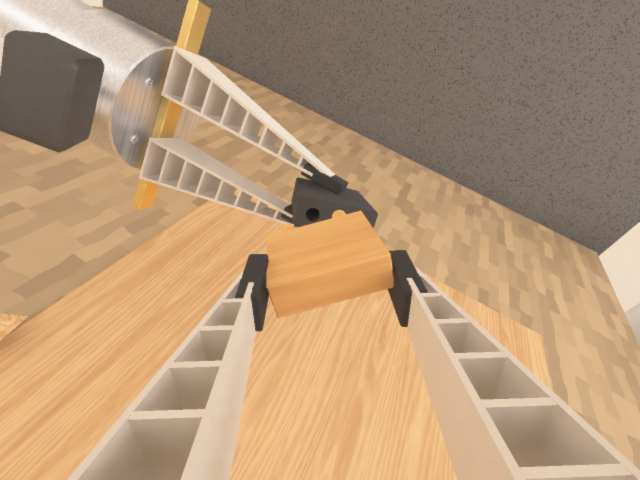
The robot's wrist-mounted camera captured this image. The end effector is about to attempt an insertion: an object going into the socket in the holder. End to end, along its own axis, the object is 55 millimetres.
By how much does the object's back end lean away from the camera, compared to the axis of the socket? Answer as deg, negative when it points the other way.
5

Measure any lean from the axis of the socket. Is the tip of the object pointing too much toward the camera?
Yes

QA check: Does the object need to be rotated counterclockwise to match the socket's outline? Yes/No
No

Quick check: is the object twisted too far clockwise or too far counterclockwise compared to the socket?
counterclockwise

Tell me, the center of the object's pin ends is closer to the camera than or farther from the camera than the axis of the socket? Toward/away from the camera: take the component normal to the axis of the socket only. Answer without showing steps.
closer

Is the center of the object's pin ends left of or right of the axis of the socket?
left

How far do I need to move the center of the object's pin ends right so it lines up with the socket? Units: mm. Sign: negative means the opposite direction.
11

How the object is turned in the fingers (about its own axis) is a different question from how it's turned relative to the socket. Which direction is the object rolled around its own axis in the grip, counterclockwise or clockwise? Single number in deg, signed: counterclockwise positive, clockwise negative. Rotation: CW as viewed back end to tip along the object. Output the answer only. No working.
12
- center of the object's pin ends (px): [313, 222]
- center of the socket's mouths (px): [336, 219]
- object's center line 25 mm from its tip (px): [320, 246]
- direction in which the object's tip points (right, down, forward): [-0.13, -0.44, 0.89]
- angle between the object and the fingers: 6°
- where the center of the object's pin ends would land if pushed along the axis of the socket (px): [311, 216]
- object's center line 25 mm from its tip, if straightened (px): [318, 242]
